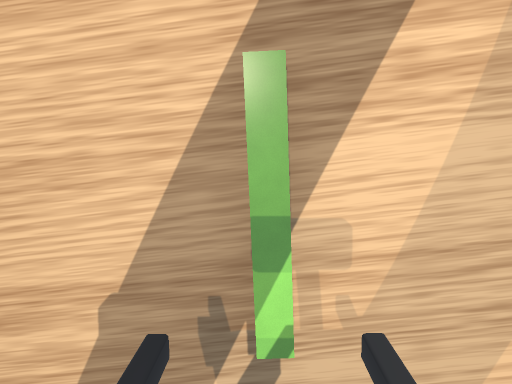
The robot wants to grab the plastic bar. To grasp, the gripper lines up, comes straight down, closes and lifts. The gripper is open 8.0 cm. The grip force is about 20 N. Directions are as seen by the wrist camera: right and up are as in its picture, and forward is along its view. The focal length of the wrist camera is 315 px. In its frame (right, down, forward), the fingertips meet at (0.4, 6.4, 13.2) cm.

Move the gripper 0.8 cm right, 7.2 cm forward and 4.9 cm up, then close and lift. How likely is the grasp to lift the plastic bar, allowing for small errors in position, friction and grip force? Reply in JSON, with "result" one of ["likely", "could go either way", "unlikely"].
{"result": "could go either way"}

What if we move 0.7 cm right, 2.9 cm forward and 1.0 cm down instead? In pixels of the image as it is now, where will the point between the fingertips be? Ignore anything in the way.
(277, 336)
